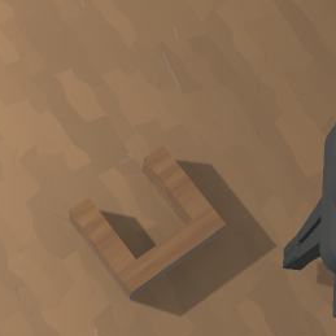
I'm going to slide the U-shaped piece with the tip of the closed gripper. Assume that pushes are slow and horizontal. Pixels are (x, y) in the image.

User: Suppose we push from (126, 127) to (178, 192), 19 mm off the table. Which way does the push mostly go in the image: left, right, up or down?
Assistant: down

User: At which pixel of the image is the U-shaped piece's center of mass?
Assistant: (152, 230)

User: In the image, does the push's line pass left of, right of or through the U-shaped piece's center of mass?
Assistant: Right of it

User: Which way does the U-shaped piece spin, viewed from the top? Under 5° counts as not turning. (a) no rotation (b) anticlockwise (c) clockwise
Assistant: c
